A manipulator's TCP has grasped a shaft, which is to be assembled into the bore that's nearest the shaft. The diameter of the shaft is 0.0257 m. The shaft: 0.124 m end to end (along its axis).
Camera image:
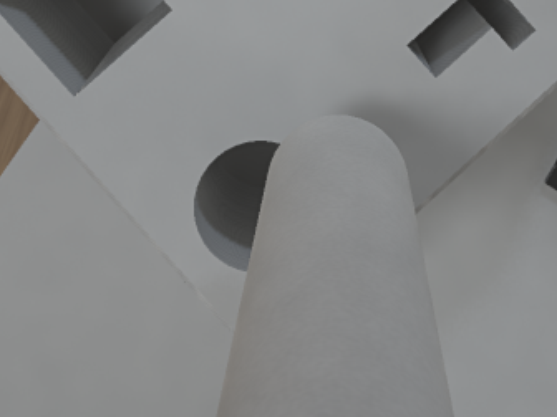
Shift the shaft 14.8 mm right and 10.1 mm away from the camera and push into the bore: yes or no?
No. That move goes the wrong way. Swing the shaft's rear end 3° right, pivoting on its tip. Move the shaft 14.8 mm left and 10.1 mm away from the camera. Then push it straight in.
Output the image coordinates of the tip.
(337, 186)
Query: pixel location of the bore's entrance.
(259, 206)
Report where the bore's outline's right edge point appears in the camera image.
(325, 204)
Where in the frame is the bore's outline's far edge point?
(260, 272)
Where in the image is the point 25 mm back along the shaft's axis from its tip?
(337, 235)
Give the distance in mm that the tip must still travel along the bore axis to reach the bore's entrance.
19.7 mm
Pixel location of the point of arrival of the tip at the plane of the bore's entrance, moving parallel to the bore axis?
(333, 153)
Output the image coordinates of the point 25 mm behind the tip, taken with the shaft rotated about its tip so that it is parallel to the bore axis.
(344, 237)
